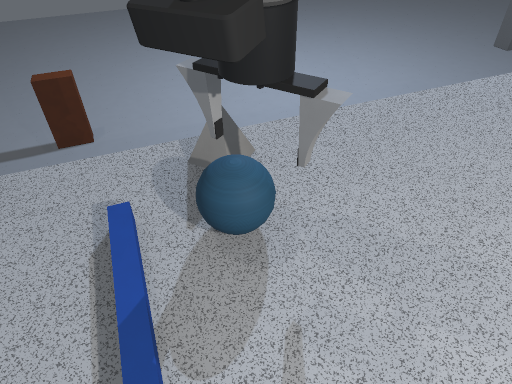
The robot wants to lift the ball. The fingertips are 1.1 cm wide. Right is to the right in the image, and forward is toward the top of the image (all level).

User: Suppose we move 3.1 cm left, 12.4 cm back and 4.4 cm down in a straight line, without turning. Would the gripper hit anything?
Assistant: Yes.
